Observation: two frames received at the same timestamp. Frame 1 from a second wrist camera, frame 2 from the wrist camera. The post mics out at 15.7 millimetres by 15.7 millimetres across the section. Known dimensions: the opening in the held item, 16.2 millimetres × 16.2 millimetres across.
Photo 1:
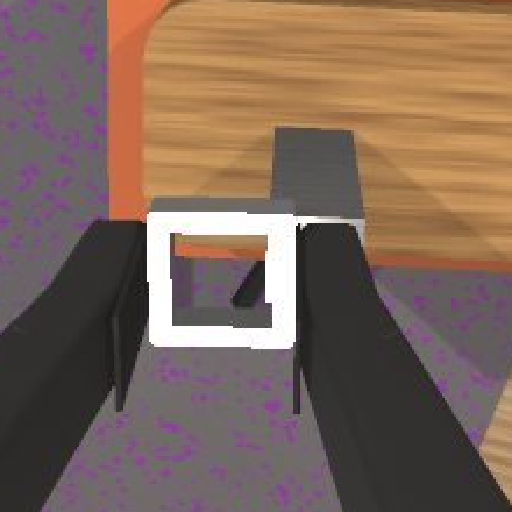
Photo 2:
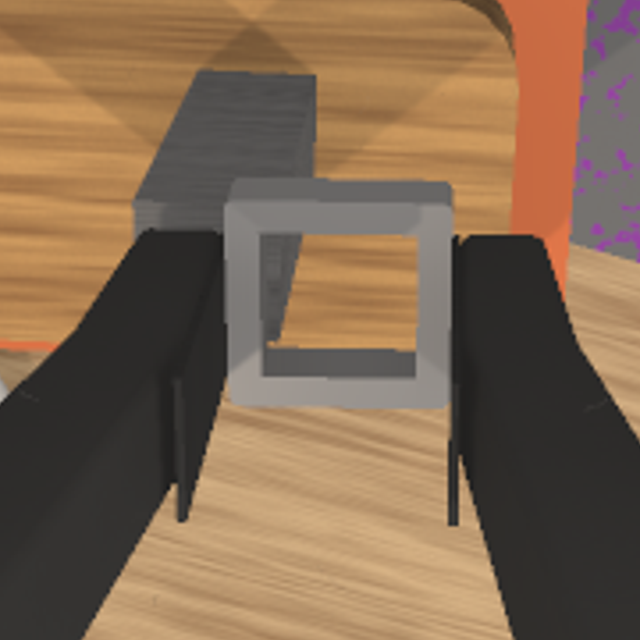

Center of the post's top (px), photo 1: [314, 261]
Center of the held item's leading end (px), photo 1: [224, 263]
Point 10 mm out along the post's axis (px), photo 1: [315, 287]
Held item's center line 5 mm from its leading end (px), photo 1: [222, 275]
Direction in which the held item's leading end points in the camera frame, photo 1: [0.00, -0.34, 0.94]
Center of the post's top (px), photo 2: [206, 272]
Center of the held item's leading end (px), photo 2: [343, 279]
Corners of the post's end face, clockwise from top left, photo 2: [132, 200], [281, 207], [278, 342], [134, 335]
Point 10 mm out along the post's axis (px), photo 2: [193, 311]
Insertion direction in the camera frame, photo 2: [0.00, -0.34, 0.94]
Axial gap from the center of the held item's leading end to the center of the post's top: 1.3 mm
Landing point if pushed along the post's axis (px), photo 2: [343, 275]
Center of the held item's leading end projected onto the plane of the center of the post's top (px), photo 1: [225, 259]
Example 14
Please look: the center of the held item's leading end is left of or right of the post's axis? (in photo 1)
Left
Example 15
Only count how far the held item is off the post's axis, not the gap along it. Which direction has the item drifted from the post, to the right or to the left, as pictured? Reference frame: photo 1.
It has drifted to the left.
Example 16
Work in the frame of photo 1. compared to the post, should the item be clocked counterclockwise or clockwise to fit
clockwise
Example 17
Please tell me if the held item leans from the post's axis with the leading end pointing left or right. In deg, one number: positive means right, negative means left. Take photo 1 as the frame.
0
